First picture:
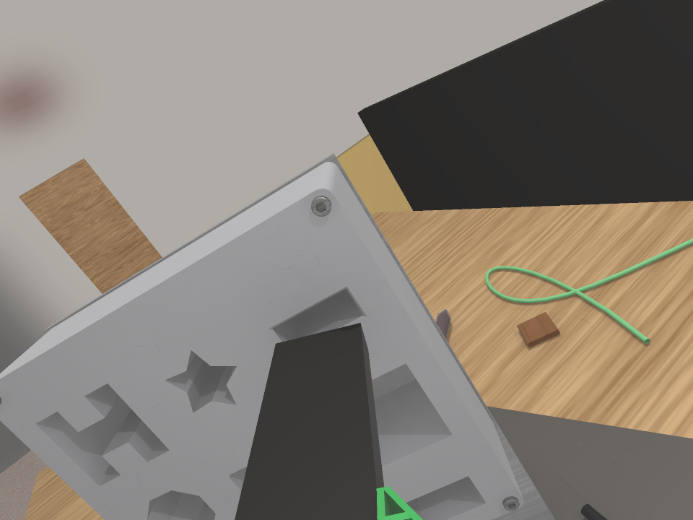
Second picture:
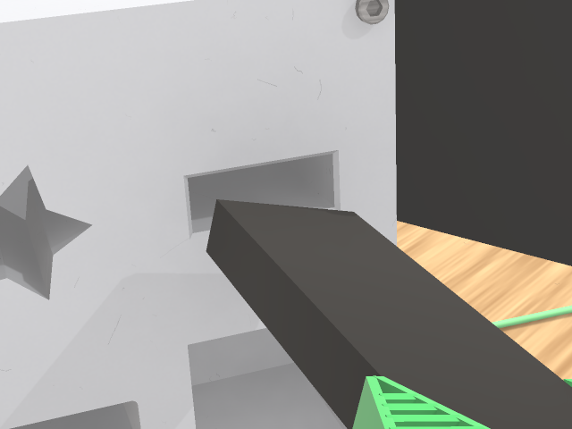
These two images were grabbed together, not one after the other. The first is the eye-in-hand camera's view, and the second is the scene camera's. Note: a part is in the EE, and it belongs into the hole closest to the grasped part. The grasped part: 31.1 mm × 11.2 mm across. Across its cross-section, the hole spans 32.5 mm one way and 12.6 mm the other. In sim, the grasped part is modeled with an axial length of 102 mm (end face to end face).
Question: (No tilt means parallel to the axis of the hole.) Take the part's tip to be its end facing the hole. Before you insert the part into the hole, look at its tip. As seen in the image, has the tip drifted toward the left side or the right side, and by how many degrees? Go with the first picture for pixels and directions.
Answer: The left side, 2 degrees
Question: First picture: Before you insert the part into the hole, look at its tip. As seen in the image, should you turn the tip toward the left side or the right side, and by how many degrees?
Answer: The right side, 2 degrees
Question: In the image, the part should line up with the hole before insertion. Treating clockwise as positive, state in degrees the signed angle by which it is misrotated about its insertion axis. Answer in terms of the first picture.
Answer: +16°
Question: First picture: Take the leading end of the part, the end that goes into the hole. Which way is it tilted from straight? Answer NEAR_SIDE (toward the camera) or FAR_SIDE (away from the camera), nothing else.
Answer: FAR_SIDE
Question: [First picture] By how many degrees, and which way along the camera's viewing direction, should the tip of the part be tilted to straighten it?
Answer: 2° toward the camera
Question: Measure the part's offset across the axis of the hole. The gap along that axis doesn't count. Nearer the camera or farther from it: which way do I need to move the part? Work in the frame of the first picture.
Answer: Nearer the camera.
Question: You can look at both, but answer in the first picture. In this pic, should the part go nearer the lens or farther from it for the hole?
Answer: Nearer
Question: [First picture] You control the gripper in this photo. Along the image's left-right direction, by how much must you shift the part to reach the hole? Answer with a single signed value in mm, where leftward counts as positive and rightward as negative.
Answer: +3 mm
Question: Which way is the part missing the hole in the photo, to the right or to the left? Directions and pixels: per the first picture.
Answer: It's missing it to the right.
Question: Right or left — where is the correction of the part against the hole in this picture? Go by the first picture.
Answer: Left
